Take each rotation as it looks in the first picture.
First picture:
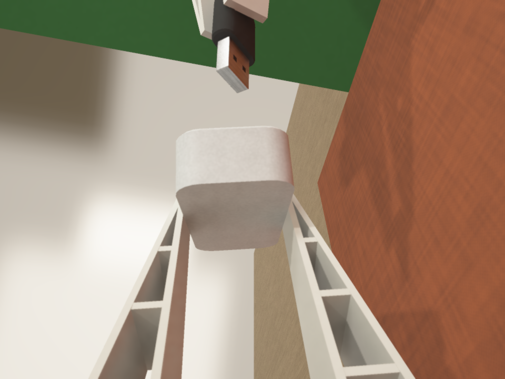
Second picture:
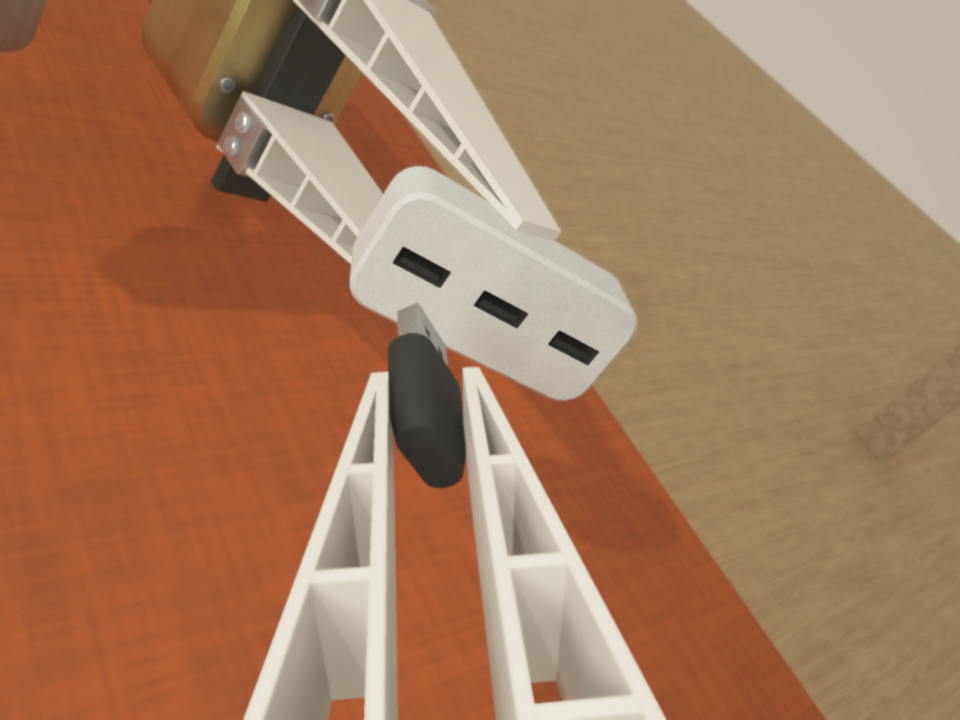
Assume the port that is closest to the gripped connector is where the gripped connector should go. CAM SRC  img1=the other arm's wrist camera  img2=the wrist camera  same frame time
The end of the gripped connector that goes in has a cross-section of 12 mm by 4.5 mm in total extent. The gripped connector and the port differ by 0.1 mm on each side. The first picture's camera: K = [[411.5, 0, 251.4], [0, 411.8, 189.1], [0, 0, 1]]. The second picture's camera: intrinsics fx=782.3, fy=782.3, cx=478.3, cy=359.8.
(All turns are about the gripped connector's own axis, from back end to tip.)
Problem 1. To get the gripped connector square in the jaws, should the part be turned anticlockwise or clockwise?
Anticlockwise

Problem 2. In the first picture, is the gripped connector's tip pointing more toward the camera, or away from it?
Toward

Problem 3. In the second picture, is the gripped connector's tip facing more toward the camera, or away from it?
Away
